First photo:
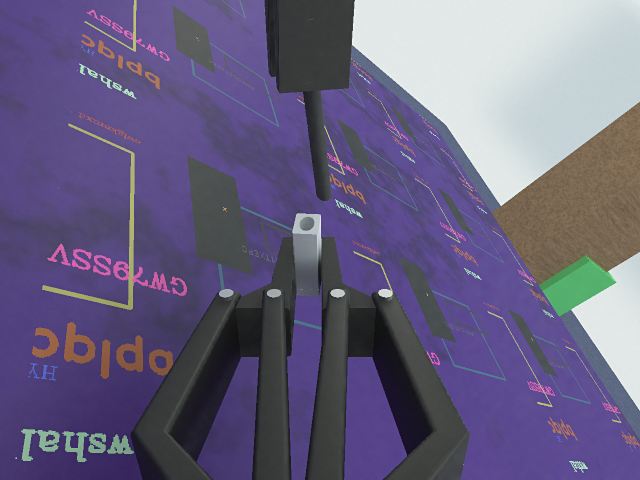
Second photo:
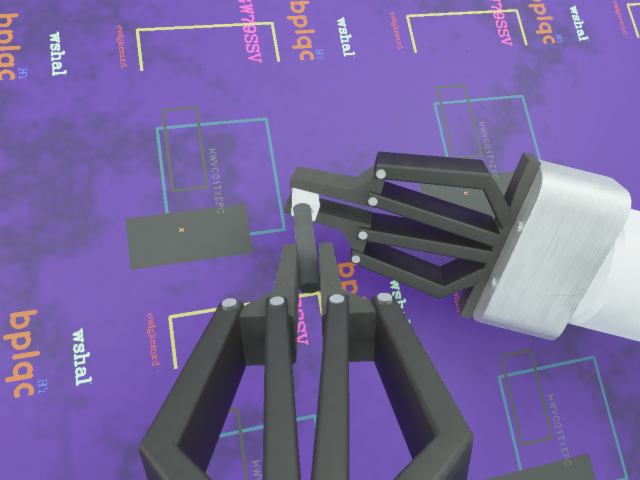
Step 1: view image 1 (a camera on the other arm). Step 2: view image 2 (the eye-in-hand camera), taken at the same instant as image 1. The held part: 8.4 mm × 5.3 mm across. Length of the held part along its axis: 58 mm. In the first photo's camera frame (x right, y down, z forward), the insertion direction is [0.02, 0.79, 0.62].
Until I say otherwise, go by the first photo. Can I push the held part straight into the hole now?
Not yet. Tilt the held part's tail end 5° to the right and 4° further from the camera, pivoting on its tip. Roll it 19° clockwise, as seen from its tail end. Move the held part 6.4 mm to the left and 3.0 mm nearer to the camera. Then slide it straight in.
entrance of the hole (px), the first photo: (306,223)
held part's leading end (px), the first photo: (323,194)
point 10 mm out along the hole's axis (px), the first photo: (306,200)
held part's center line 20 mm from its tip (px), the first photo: (318,145)
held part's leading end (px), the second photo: (301,207)
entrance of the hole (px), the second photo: (305,210)
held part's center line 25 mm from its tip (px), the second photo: (304,237)
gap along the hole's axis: 10.5 mm
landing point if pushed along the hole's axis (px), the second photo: (301,198)
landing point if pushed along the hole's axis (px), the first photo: (324,218)
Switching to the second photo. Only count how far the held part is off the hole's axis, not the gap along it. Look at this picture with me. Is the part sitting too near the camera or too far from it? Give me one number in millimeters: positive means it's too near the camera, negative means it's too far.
+6.8 mm
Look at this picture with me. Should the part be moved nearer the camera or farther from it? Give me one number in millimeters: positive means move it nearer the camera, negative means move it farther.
-6.8 mm
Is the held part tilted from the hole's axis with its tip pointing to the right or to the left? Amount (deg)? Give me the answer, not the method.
left, 3°
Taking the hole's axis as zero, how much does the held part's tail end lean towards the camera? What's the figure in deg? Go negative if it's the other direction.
-6
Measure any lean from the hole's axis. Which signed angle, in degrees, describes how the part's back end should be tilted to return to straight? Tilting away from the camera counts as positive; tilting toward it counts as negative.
-6°
